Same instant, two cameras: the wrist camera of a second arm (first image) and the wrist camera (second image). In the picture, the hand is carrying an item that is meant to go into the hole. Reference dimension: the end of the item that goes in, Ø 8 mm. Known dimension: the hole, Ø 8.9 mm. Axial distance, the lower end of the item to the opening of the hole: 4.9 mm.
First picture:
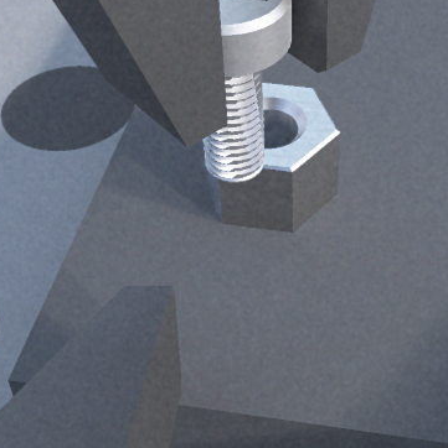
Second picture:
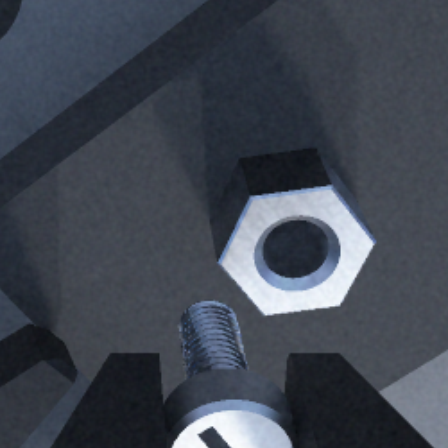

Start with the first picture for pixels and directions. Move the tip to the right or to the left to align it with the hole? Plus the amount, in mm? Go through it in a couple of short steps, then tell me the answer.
Tip at (235, 163), hole at (267, 122)
Gap along the axis ≈ 4.9 mm
Pushed straight in, it lands at (236, 189)
Its miss has a component of 34.2 px to the left
Scale that way ≈ 7.1 px/mm
Offset = 34.2 / 7.1 = 4.8 mm
Answer: Right, 4.8 mm

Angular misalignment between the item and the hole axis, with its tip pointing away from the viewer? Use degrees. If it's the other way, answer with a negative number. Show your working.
If it were straight, the item would be seen about 46° from end-on
It's seen about 47° from end-on
Its tail end leans 47 - 46 = 1° away from the viewer, so its tip points toward the viewer
Answer: -1

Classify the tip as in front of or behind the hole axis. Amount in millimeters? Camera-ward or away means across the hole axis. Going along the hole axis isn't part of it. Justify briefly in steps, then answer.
The first picture: tip at (235, 163), hole at (267, 122)
The second picture: tip at (208, 324), hole at (297, 254)
Let g be the gap along the axis, d the offset away from the first picture's camera, and s the offset to the right in the first picture
s ≈ -4.8 mm
In the first picture it looks -5.3 mm out along the axis: 0.75 g + 0.66 d + 0.01 s = -5.3
In the second picture it looks 5.2 mm out along the axis: 0.5 g - 0.47 d + 0.73 s = 5.2
Solving: g = 4.8 mm, d = -13.4 mm
Answer: In front, 13.4 mm

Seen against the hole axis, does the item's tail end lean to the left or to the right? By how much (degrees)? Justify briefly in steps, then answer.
Tip at (235, 163)
20 mm back along its center line: (228, 42)
If it were straight, that would be at (227, 43)
The difference has a component of 1.4 px to the right
At about 8.39 px/mm, that's 1.4 / 8.39 = 0.2 mm
Its tail end leans asin(0.2 / 20) = 1° that way, so its tip points to the left
Answer: Right, 1°
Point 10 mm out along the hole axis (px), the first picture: (265, 68)
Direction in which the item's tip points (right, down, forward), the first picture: [-0.03, 0.75, 0.67]
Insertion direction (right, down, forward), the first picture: [-0.02, 0.74, 0.67]
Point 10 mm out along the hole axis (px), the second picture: (310, 292)
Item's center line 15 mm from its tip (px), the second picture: (219, 392)
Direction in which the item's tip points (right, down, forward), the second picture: [-0.01, -0.43, 0.90]
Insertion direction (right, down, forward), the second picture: [0.00, -0.43, 0.90]
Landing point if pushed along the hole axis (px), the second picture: (205, 304)
